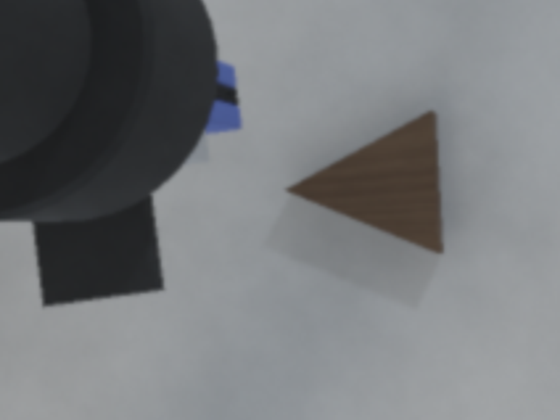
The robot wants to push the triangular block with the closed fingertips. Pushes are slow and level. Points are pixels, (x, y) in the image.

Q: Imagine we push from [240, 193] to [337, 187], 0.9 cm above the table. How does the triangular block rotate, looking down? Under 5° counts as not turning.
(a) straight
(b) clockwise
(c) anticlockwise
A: a

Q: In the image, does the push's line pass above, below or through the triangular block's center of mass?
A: Through it
